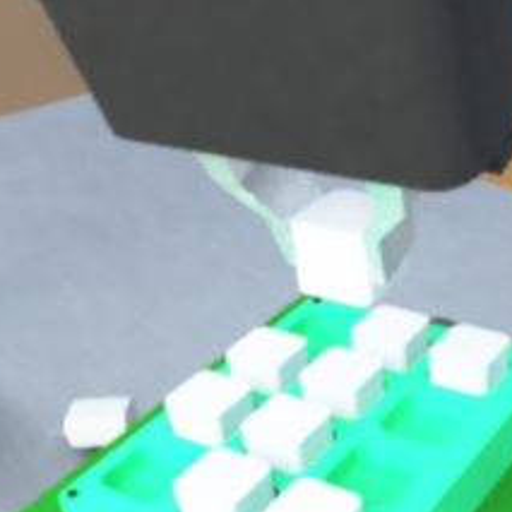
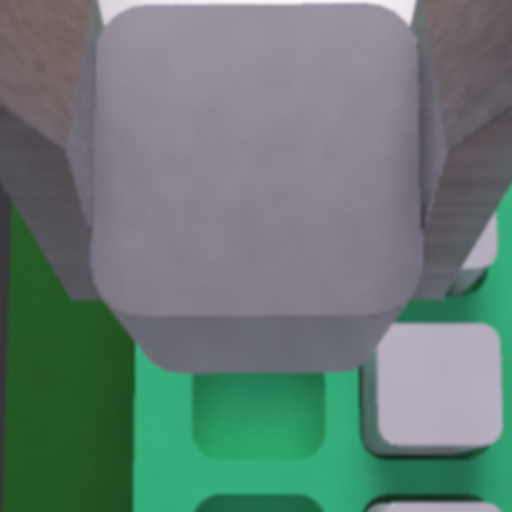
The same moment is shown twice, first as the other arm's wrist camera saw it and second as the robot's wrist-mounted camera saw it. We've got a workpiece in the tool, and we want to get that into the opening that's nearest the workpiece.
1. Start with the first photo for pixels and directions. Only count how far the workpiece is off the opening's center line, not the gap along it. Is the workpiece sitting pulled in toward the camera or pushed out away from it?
Pulled in toward the camera, 1.6 mm.
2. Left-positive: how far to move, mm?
-0.8 mm
